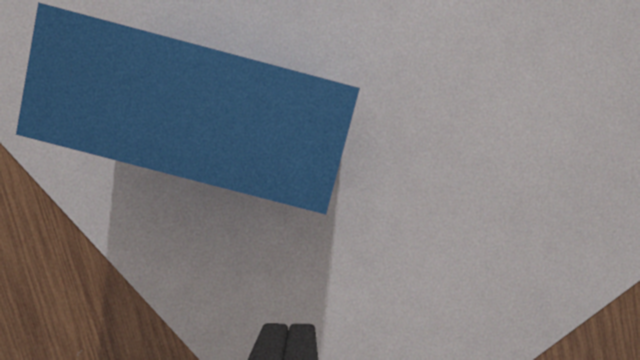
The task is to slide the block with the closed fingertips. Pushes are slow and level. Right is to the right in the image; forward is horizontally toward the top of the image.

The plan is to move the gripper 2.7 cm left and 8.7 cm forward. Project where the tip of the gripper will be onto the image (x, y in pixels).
(195, 77)

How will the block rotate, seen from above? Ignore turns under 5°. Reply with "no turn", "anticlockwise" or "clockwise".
anticlockwise

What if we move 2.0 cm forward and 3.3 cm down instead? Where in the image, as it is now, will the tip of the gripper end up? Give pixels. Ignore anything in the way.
(295, 256)

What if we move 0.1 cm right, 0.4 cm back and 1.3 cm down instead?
(294, 340)

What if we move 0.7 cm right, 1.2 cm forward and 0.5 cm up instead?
(308, 321)

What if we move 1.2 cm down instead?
(291, 329)
